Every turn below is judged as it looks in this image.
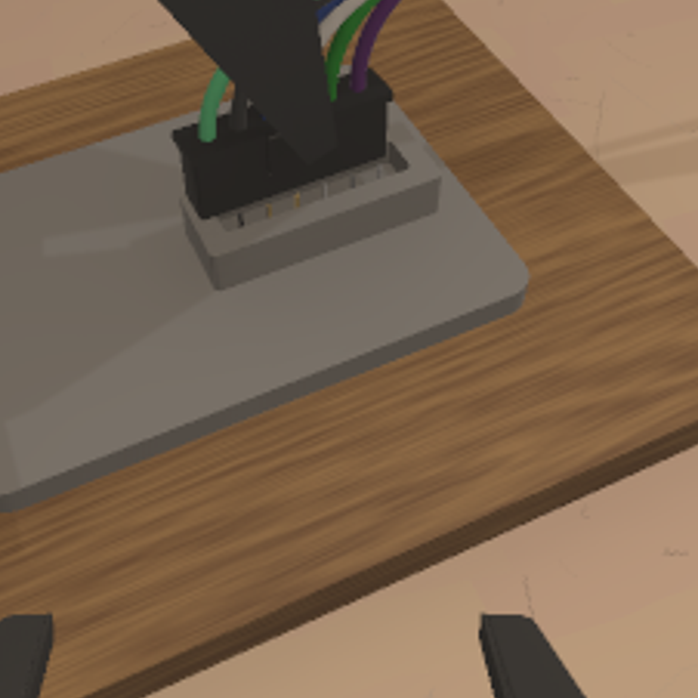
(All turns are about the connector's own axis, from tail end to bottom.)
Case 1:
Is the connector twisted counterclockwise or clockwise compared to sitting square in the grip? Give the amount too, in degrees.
2° counterclockwise
